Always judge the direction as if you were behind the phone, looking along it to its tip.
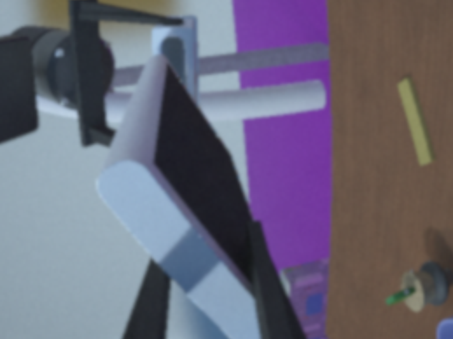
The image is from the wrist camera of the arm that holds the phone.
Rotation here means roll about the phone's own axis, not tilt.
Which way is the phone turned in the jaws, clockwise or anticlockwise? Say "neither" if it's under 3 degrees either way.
Anticlockwise
